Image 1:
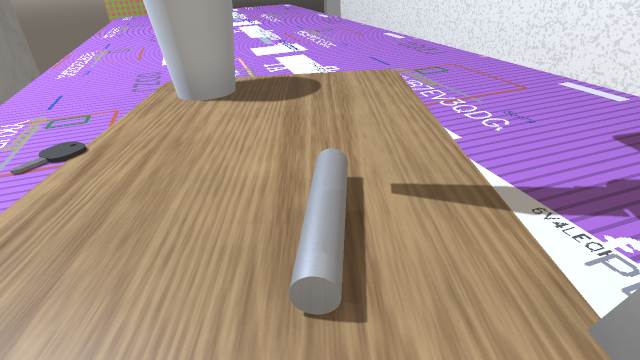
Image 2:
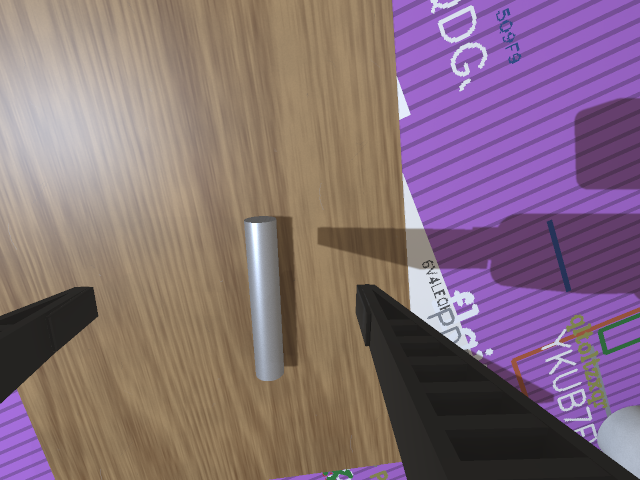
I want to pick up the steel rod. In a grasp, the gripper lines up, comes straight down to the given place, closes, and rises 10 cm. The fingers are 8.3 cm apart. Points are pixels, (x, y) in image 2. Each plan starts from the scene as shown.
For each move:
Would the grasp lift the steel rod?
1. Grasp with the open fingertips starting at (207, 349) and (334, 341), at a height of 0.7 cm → Yes
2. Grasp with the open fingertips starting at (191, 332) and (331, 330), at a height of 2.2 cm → No
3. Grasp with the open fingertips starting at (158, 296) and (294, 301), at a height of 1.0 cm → Yes
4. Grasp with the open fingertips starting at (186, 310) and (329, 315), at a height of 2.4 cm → No
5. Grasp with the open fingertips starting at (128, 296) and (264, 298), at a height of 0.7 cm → No
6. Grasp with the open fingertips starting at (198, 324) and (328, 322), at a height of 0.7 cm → Yes
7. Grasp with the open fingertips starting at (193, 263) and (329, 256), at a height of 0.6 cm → Yes
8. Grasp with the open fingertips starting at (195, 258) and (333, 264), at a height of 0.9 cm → Yes
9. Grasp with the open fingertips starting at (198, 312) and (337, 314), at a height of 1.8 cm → No
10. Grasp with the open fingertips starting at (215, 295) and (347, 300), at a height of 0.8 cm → Yes
